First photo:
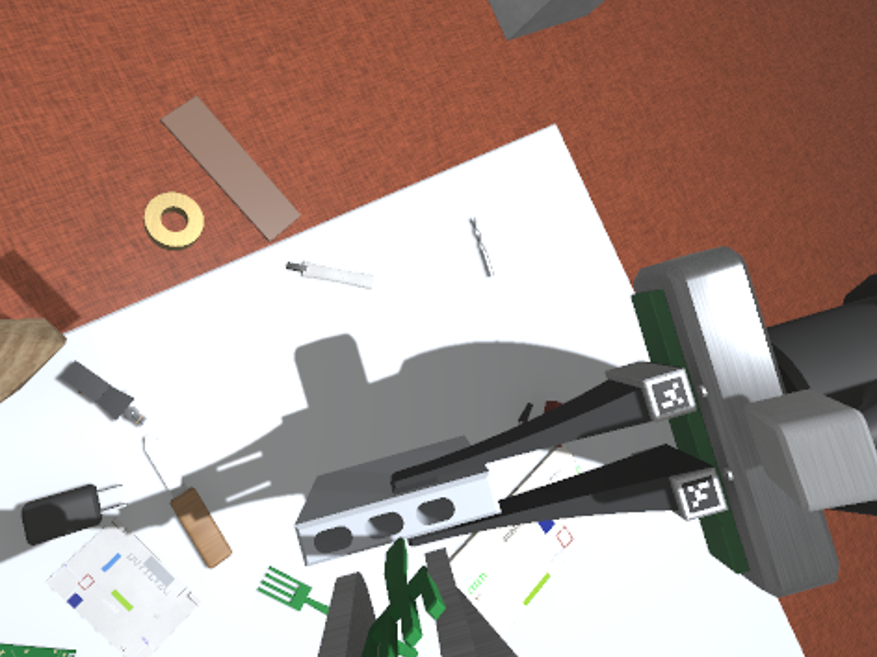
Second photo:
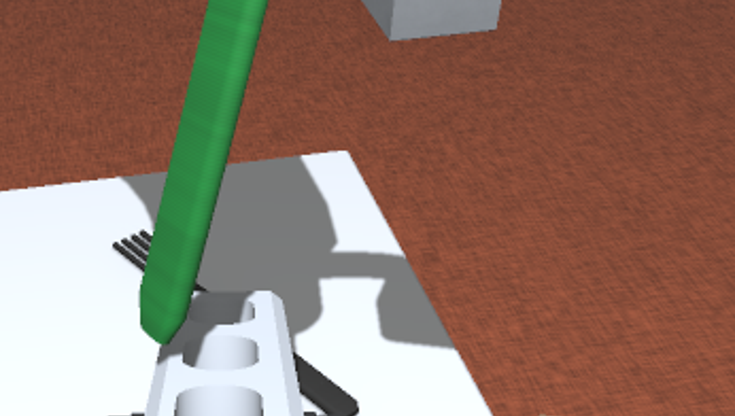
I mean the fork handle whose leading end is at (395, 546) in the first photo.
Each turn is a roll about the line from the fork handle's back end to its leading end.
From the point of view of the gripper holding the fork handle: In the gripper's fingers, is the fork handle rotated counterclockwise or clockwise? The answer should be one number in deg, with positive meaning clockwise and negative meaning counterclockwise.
-32
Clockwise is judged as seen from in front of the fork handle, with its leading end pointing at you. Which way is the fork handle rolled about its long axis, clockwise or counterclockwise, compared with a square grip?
clockwise
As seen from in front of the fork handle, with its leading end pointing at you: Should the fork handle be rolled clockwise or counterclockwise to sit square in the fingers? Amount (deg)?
32° counterclockwise
